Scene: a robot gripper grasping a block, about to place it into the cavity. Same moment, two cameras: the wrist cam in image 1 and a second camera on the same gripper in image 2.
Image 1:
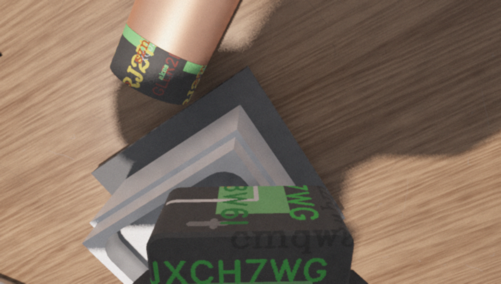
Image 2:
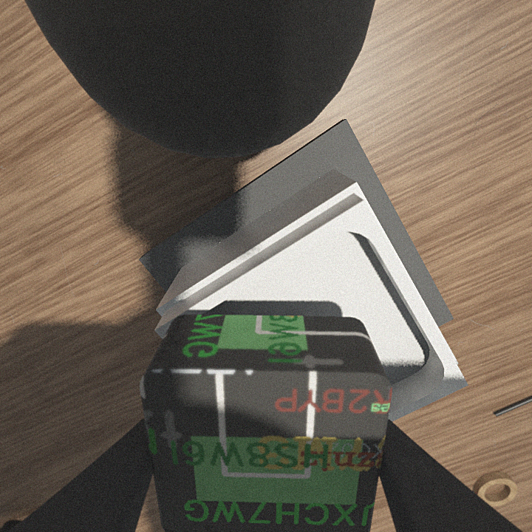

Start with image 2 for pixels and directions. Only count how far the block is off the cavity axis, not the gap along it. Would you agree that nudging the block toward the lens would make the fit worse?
No
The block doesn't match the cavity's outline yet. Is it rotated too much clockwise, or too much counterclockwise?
It's rotated too much clockwise.
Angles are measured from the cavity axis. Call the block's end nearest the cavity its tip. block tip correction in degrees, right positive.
-2
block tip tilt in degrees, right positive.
2
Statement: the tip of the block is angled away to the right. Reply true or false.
true
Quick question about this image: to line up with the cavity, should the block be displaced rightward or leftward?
It should be displaced rightward.
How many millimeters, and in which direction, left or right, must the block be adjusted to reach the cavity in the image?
14.9 mm, right
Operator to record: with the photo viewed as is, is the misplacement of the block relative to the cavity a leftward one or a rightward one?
Leftward
